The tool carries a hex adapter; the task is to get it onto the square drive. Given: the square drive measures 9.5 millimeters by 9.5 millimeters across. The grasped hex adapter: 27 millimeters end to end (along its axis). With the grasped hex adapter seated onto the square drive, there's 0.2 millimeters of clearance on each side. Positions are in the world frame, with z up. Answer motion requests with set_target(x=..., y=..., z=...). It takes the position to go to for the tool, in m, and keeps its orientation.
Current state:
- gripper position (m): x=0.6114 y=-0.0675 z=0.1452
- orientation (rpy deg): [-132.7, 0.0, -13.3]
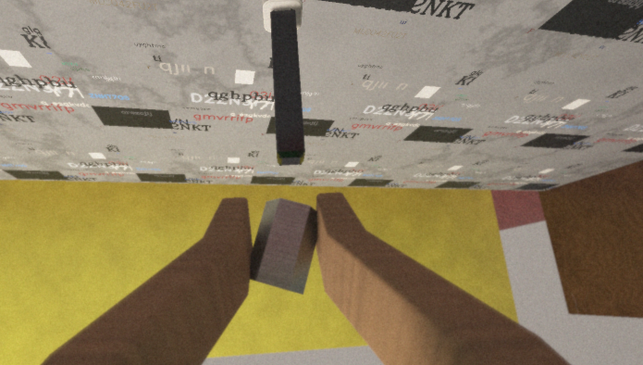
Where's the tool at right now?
x=0.6114 y=-0.0675 z=0.1452
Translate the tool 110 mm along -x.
set_target(x=0.5014, y=-0.0675, z=0.1452)
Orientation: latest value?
[-132.7, 0.0, -13.3]
